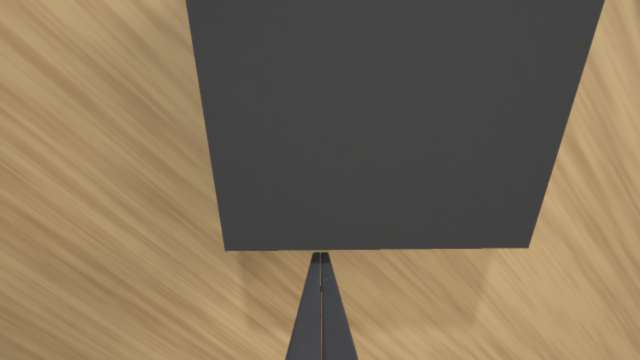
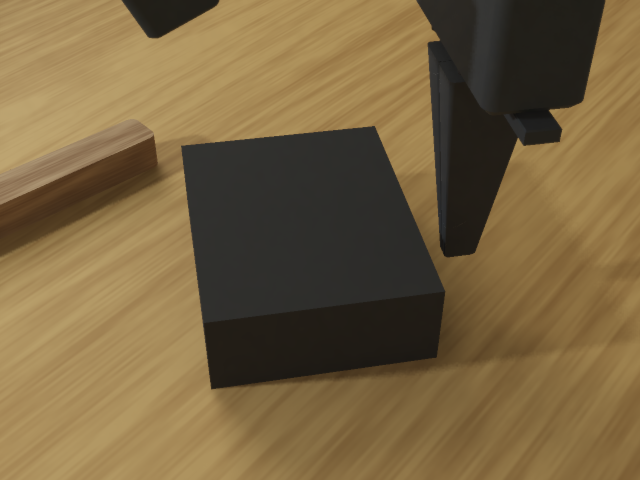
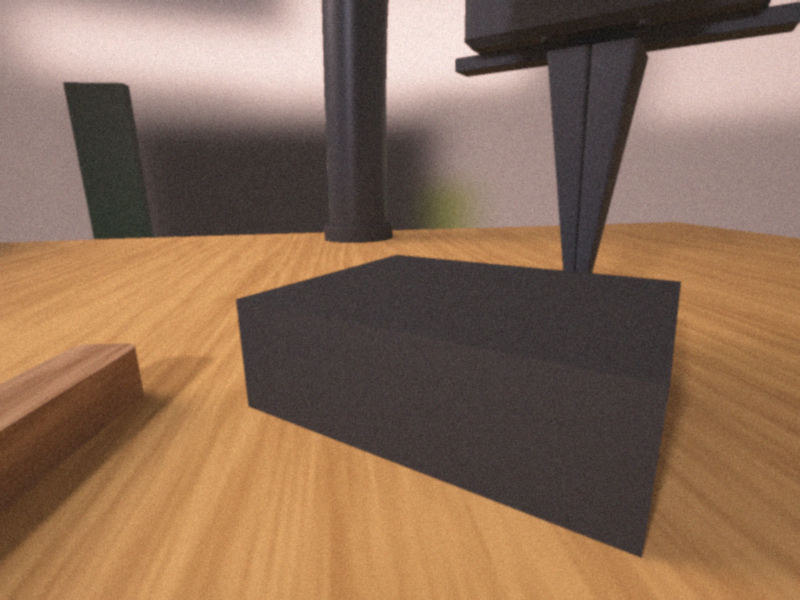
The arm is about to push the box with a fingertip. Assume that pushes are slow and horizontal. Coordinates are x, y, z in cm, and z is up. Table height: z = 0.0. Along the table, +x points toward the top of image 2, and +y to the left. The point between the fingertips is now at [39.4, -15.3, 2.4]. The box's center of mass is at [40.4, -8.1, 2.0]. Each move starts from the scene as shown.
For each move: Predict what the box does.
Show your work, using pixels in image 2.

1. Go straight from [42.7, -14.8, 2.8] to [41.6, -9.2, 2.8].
Center of mass: [300, 244]
Path: [440, 201] to [323, 214]
Looking along the push, its line passes 1.0 cm right of the center of mass.
Pushing on the right turns it counterclockwise.
Answer: It slides, and turns counterclockwise by about 5° (seen from above).

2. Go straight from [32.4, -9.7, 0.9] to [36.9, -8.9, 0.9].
Center of mass: [300, 244]
Path: [336, 393] to [316, 315]
Looking along the push, its line passes 0.1 cm right of the center of mass.
That leaves almost no lever to turn it.
Answer: It slides along with almost no turn.

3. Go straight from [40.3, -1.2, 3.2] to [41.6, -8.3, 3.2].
Center of mass: [300, 244]
Path: [147, 226] to [303, 208]
Looking along the push, its line passes 1.2 cm left of the center of mass.
Pushing on the left turns it clockwise.
Answer: It slides, and turns clockwise by about 15° (seen from above).

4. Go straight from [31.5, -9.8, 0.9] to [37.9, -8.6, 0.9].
Center of mass: [300, 244]
Path: [339, 411] to [309, 298]
The line of the push goes through the center of mass.
That leaves almost no lever to turn it.
Answer: It slides along with almost no turn.

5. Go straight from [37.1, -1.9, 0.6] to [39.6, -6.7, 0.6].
Center of mass: [300, 244]
Path: [159, 315] to [270, 278]
Looking along the push, its line passes 0.1 cm right of the center of mass.
That leaves almost no lever to turn it.
Answer: It slides along with almost no turn.

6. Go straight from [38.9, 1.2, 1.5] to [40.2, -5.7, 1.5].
Center of mass: [300, 244]
Path: [94, 274] to [248, 255]
Looking along the push, its line passes 0.2 cm left of the center of mass.
That leaves almost no lever to turn it.
Answer: It slides along with almost no turn.
